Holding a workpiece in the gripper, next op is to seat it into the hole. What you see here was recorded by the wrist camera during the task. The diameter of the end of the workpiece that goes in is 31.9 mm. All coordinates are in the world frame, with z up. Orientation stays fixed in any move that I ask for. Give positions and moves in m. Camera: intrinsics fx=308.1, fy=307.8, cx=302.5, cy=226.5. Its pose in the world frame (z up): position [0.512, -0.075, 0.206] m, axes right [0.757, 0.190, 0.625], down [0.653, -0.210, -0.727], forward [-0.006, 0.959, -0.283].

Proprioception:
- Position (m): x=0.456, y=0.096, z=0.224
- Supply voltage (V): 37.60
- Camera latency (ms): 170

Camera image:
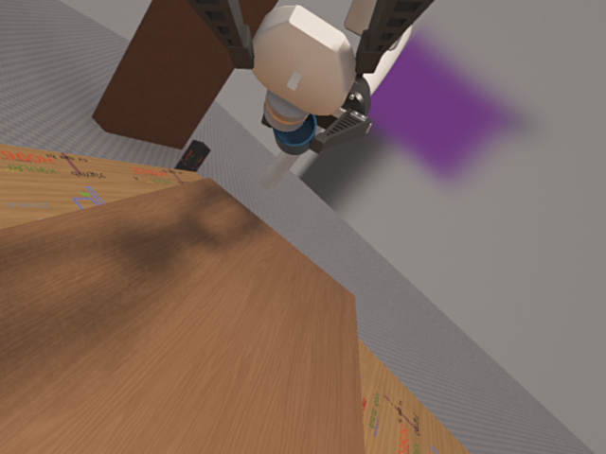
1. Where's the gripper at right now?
x=0.456, y=0.096, z=0.224
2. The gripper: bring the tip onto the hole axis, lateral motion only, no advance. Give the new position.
x=0.464, y=0.096, z=0.225
